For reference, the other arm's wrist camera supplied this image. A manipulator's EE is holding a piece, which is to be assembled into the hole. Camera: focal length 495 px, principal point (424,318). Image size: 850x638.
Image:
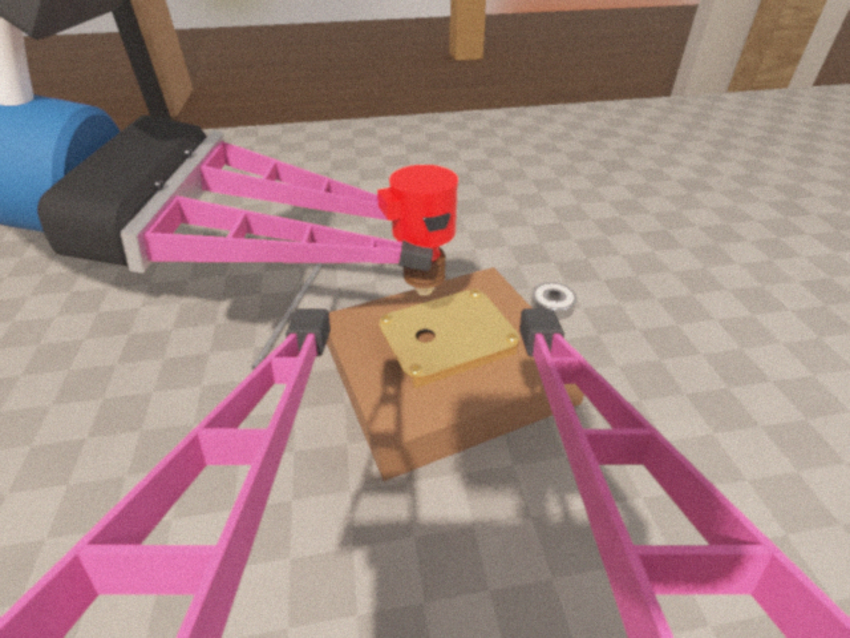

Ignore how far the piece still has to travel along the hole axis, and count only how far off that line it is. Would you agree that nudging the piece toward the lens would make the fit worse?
No
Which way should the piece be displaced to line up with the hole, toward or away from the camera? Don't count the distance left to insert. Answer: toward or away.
toward
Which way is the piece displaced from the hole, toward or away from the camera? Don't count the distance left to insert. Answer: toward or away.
away
